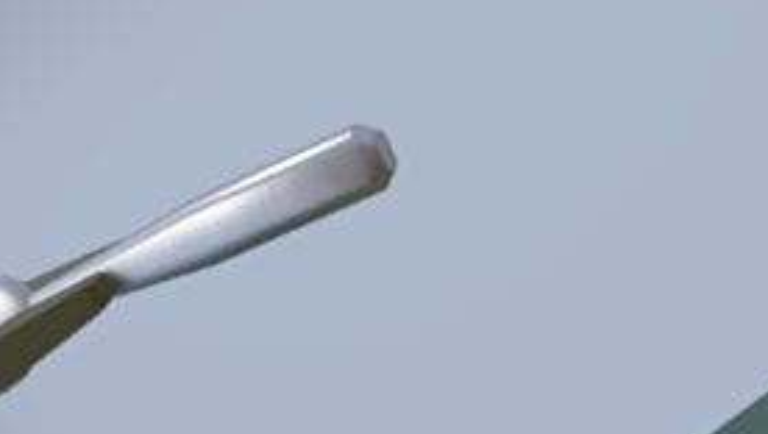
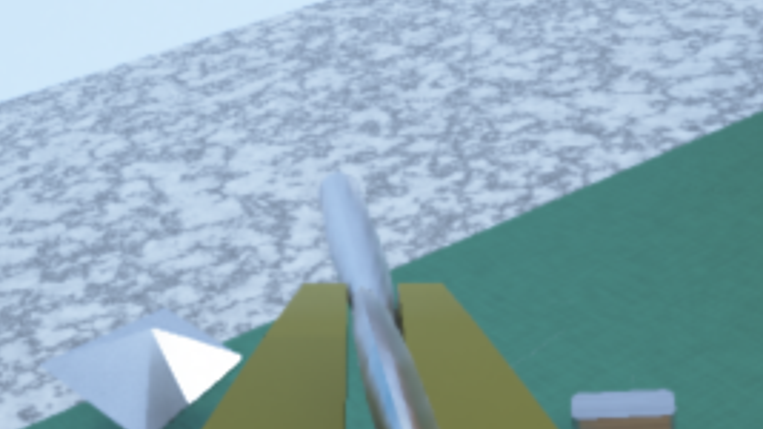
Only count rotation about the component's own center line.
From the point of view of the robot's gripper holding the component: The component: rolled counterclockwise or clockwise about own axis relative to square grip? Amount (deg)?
Counterclockwise, 18°

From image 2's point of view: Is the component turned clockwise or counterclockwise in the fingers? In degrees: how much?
Counterclockwise, 18°
